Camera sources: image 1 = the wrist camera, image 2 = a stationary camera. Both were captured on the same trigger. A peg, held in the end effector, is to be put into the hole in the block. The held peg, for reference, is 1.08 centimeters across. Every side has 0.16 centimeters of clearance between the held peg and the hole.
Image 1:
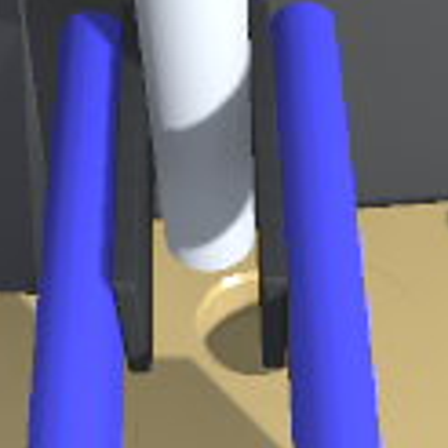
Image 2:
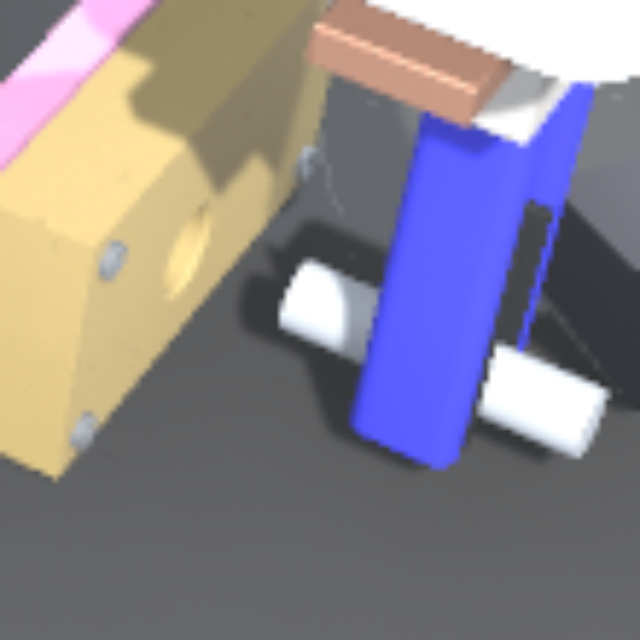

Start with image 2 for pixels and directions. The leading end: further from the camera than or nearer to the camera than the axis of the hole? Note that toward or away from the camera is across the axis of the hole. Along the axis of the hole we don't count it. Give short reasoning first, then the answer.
Image 2: leading end at (295, 294), hole at (187, 252)
Image 1: leading end at (209, 233), hole at (255, 322)
Let g be the gap along the axis, d the offset away from image 2's camera, and s the offset downward in image 2
s ≈ -0.7 mm
In image 2 it looks 16.9 mm out along the axis: 0.96 g + 0.26 d = 16.9
In image 1 it looks -5.2 mm across the axis (right is positive): -0.77 d + 0.64 s = -5.2
Solving: g = 15.9 mm, d = 6.2 mm
Answer: Further
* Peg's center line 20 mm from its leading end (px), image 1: (201, 129)
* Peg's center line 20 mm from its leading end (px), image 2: (419, 348)
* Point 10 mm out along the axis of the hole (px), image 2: (248, 279)
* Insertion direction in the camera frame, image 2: [-0.85, -0.38, 0.37]
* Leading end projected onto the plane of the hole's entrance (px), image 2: (199, 252)
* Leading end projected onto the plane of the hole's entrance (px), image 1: (215, 301)

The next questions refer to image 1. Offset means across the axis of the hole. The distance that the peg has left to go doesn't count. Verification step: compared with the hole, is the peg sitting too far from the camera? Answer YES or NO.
YES

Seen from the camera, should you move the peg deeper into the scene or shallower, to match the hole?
Shallower
